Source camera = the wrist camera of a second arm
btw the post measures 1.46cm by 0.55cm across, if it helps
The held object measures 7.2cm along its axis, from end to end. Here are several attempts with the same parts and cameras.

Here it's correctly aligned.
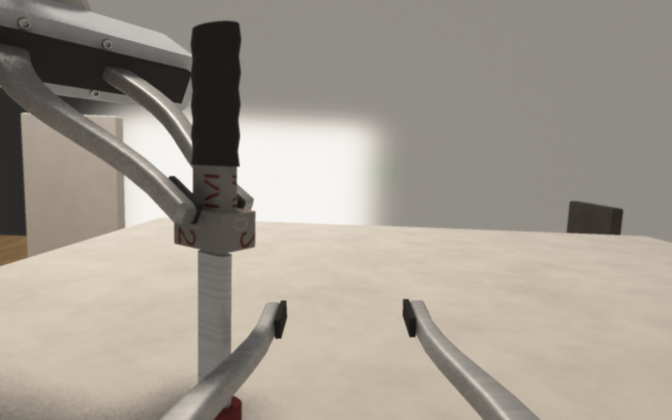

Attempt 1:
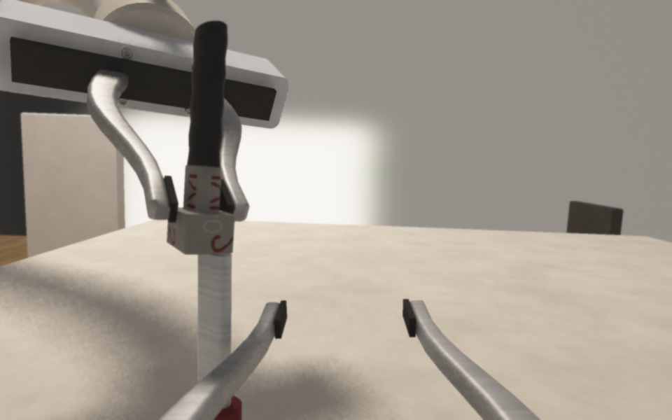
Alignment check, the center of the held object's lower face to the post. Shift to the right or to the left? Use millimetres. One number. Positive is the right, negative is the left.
5.2
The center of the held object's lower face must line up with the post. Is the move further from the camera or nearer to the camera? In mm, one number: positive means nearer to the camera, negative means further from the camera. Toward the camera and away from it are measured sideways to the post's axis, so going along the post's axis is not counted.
-1.0
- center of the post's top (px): (214, 252)
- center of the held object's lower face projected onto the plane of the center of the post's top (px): (198, 254)

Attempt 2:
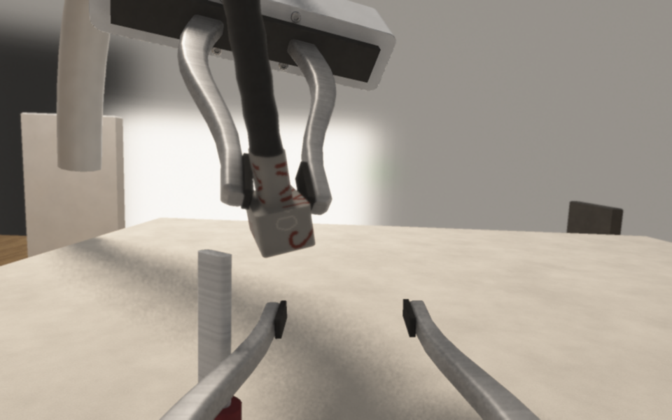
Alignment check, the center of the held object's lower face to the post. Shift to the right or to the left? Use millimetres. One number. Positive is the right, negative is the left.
-20.9
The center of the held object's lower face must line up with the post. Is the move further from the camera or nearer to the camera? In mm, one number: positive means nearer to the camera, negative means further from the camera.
-19.4
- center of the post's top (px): (214, 252)
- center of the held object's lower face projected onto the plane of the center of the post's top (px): (280, 266)

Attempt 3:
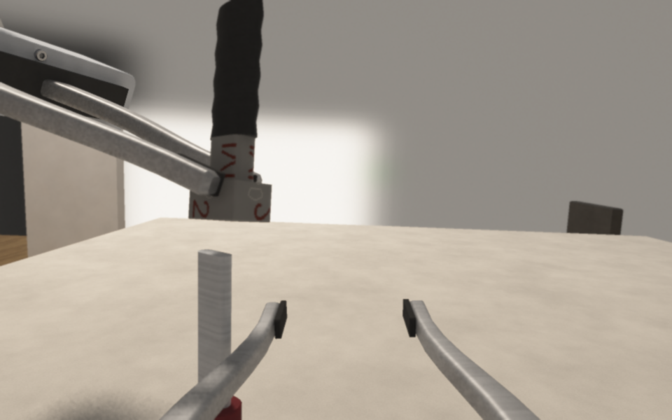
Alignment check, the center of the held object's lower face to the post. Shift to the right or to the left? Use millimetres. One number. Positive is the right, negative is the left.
-4.5
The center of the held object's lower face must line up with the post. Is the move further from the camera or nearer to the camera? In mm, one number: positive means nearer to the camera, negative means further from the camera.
-5.8
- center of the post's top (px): (214, 252)
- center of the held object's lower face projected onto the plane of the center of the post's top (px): (228, 256)

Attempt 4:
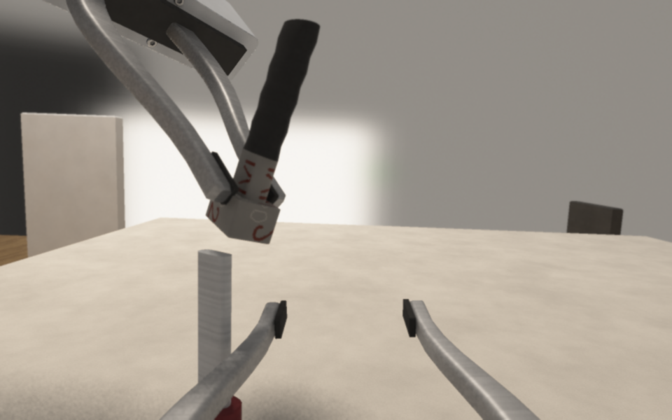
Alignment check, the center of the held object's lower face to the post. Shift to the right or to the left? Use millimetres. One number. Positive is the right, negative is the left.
-7.2
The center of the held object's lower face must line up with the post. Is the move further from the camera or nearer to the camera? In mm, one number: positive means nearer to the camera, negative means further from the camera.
0.7
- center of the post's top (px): (214, 252)
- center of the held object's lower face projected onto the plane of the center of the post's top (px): (235, 252)

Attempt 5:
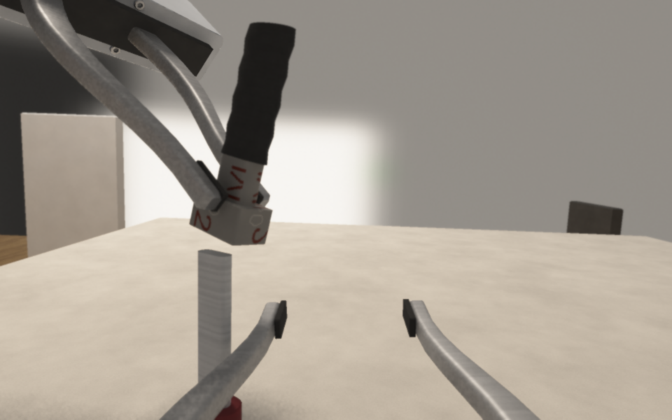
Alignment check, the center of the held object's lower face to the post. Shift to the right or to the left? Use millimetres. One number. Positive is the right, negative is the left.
-4.1
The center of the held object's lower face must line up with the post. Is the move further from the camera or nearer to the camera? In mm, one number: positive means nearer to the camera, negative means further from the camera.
3.7
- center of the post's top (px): (214, 252)
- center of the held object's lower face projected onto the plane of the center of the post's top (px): (226, 250)

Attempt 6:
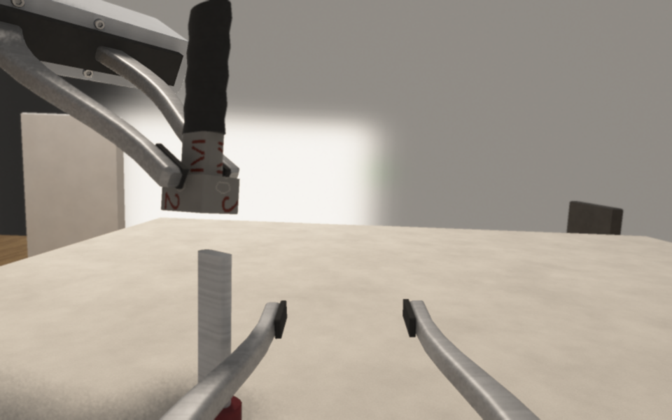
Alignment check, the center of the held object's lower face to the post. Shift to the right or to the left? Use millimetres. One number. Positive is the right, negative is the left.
5.2
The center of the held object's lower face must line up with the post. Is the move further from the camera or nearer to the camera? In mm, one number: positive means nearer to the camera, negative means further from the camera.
6.3
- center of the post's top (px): (214, 252)
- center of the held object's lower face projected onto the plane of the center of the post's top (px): (199, 249)

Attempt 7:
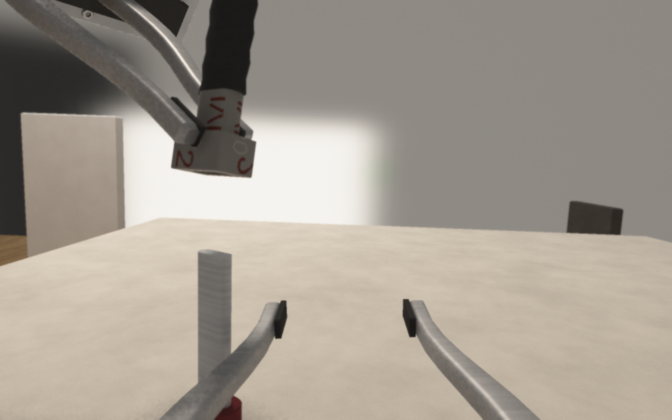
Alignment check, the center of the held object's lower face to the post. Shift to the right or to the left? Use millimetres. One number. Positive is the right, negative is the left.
1.2
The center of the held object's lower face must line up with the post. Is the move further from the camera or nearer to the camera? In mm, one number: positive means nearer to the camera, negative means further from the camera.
1.6
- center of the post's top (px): (214, 252)
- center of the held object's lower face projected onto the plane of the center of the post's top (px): (210, 252)
